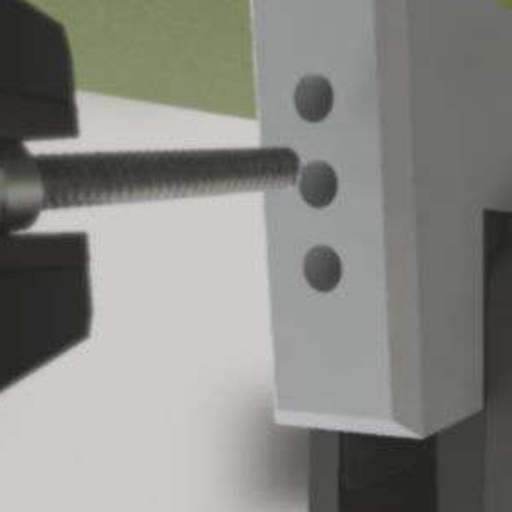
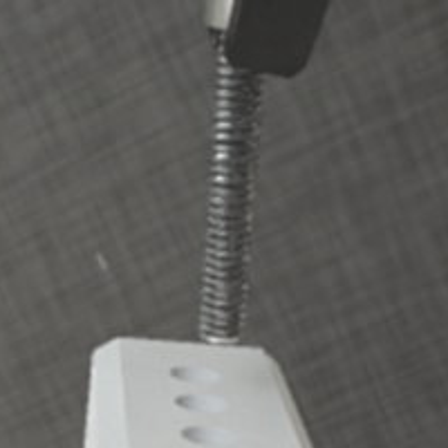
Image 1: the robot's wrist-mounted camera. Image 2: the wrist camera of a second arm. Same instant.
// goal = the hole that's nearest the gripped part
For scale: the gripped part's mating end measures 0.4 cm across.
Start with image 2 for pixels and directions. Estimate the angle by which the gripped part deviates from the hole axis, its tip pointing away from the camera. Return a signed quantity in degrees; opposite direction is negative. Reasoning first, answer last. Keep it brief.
Tip at (221, 335)
20 mm back along its center line: (239, 96)
If it were straight, that would be at (253, 93)
The difference has a component of 2.6 px closer to the camera
At about 1.54 px/mm, that's 2.6 / 1.54 = 1.7 mm
Its back end leans asin(1.7 / 20) = 5° that way, so its tip points farther from the camera
=> 5
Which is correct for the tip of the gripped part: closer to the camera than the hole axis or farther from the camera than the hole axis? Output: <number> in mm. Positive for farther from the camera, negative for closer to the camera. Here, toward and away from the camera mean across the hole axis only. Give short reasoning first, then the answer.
Image 2: tip at (221, 335), hole at (201, 403)
Image 1: tip at (287, 167), hole at (317, 184)
Let g be the gap along the axis, d the offset away from image 2's camera, and s the offset to the right in image 2
s ≈ 0.9 mm
In image 2 it looks 5.9 mm out along the axis: 0.95 g + 0.31 d = 5.9
In image 1 it looks -1.4 mm across the axis (down is positive): -1.0 d + 0.05 s = -1.4
Solving: g = 5.7 mm, d = 1.4 mm
=> 1.4
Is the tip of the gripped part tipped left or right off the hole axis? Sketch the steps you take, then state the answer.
Tip at (221, 335)
20 mm back along its center line: (239, 96)
If it were straight, that would be at (253, 93)
The difference has a component of 14.1 px left
At about 12.55 px/mm, that's 14.1 / 12.55 = 1.1 mm
Its back end leans asin(1.1 / 20) = 3° that way, so its tip points right
=> Right
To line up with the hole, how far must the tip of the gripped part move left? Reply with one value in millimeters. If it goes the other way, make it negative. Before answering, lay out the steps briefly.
Tip at (221, 335), hole at (201, 403)
Gap along the axis ≈ 5.8 mm
Pushed straight in, it lands at (212, 399)
Its miss has a component of 10.2 px right
Scale that way ≈ 11.39 px/mm
Offset = 10.2 / 11.39 = 0.9 mm
=> 0.9
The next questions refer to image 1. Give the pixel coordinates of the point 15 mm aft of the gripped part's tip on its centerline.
(148, 176)
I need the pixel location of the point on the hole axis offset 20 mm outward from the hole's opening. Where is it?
(155, 178)
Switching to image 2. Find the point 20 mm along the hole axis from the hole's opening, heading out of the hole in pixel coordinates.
(232, 169)
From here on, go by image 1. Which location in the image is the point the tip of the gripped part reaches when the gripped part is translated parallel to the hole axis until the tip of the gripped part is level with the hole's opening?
(326, 170)
